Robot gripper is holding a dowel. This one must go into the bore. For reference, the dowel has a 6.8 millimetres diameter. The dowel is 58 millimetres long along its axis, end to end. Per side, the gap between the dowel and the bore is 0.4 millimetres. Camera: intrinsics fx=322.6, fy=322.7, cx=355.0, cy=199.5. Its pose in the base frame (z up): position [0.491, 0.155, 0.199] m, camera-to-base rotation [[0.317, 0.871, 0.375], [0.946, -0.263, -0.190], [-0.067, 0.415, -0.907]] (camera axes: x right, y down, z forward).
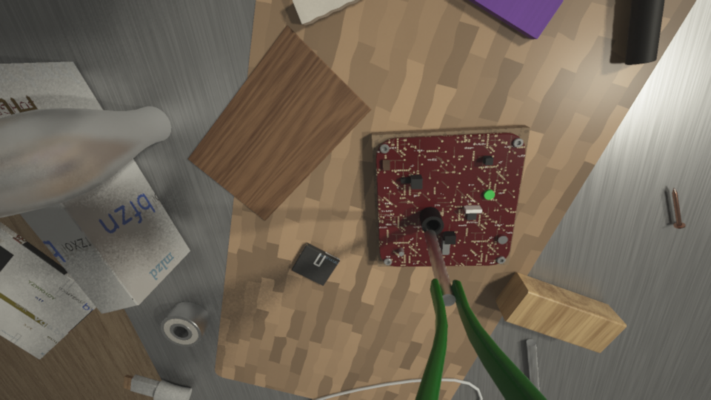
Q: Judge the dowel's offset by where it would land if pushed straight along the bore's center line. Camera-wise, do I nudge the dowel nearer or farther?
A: nearer
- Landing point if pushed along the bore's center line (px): (429, 231)
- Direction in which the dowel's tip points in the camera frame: [0.08, -0.40, 0.91]
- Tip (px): (429, 234)
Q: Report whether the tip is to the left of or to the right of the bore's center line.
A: Left
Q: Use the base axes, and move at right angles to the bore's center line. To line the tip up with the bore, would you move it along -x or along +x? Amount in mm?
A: -x, 3.2 mm
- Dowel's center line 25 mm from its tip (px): (436, 258)
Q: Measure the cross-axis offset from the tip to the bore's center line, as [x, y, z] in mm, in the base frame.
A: [-3.2, 3.0, 0.0]
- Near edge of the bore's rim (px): (431, 220)
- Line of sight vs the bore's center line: 30°
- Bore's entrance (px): (432, 226)
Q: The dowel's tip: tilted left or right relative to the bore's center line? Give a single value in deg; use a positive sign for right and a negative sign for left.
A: 0
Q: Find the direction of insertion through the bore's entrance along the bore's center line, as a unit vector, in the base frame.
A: [0.00, 0.00, -1.00]
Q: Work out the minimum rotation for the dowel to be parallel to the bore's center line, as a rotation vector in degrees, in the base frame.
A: [0, 1, 0]
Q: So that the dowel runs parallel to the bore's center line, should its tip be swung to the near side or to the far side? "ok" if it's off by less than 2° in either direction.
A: ok
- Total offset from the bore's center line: 4.4 mm
